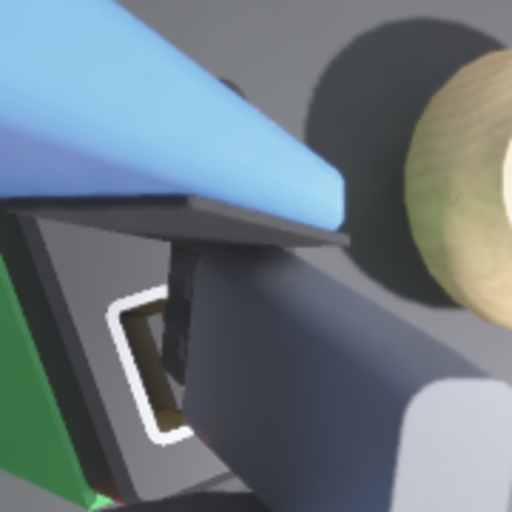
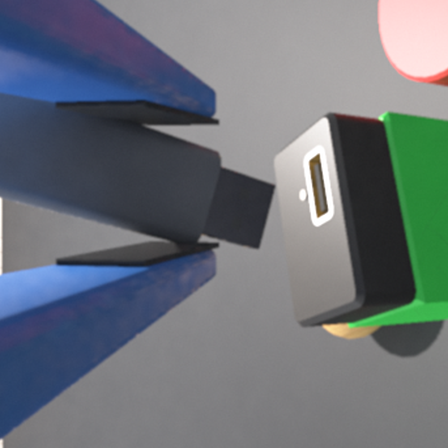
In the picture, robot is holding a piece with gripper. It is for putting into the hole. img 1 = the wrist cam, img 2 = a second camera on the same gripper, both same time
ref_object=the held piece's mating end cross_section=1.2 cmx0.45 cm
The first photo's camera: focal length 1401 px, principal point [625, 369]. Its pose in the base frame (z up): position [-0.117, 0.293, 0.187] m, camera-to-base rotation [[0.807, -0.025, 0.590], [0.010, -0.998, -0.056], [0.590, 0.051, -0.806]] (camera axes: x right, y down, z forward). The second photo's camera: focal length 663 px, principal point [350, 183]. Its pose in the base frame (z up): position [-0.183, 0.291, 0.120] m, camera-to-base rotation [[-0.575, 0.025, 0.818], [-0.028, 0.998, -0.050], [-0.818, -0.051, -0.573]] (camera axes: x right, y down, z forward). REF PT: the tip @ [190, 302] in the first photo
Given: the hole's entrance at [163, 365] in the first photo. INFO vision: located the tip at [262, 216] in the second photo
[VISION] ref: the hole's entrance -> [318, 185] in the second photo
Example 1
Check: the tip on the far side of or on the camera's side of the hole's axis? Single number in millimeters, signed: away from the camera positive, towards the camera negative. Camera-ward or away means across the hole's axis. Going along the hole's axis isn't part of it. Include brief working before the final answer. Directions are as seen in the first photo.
The first photo: tip at [190, 302], hole at [163, 365]
The second photo: tip at [262, 216], hole at [318, 185]
Let g be the gap along the axis, d the offset away from the first photo's camera, and s the offset downward in the first photo
s ≈ -6.1 mm
In the first photo it looks 1.3 mm out along the axis: 0.31 g + 0.95 d + 0.06 s = 1.3
In the second photo it looks 9.8 mm out along the axis: 0.85 g + 0.53 d - 0.03 s = 9.8
Solving: g = 12.8 mm, d = -2.4 mm
So: -2.4
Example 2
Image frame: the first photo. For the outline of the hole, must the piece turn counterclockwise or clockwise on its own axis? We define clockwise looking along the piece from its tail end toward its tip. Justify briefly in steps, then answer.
Across its tip, its midline runs from [184, 367] to [196, 235]
Matched to the hole, that would run from [207, 363] to [172, 238]
So it's rolled about 20° clockwise
So: counterclockwise
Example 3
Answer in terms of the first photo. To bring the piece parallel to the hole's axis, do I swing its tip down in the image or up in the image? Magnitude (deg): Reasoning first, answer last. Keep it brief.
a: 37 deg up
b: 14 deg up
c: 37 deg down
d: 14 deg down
Tip at [190, 302]
50 mm back along its center line: [449, 504]
If it were straight, that would be at [474, 312]
The difference has a component of 194.4 px down in the image
At about 16.58 px/mm, that's 194.4 / 16.58 = 11.7 mm
Its tail end leans asin(11.7 / 50) = 14° that way, so its tip points up in the image
So: d
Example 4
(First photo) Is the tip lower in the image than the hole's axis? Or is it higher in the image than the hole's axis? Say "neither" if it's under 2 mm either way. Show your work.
Tip at [190, 302], hole at [163, 365]
Gap along the axis ≈ 12.9 mm
Pushed straight in, it lands at [144, 300]
Its miss has a component of 63.0 px up in the image
Scale that way ≈ 10.36 px/mm
Offset = 63.0 / 10.36 = 6.1 mm
So: higher
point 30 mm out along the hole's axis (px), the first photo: [285, 384]
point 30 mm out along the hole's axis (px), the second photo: [168, 176]
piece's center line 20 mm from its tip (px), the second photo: [159, 185]
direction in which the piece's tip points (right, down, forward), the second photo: [0.78, 0.28, 0.56]
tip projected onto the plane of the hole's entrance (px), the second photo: [322, 218]
